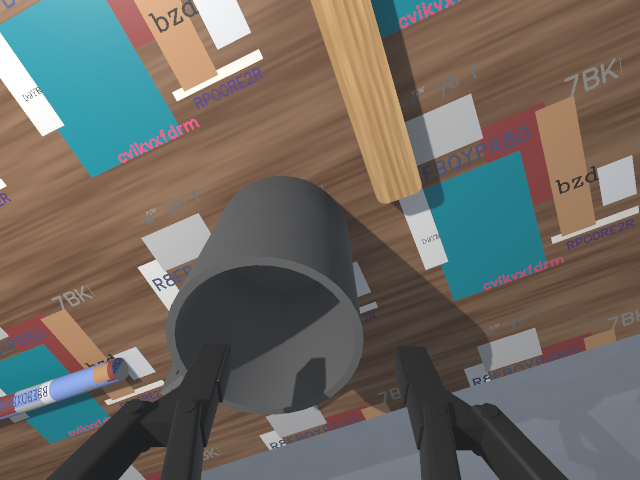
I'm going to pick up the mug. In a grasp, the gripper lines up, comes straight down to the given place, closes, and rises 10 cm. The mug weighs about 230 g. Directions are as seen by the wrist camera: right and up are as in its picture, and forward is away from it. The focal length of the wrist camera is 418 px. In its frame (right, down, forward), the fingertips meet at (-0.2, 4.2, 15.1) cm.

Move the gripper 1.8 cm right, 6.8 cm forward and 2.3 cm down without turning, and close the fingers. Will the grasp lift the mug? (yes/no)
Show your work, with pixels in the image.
Open fingertips: (292, 362) and (405, 364)
Their height above the table: 6.1 cm
Way in: a finger hits the mug at (265, 413).
Answer: no
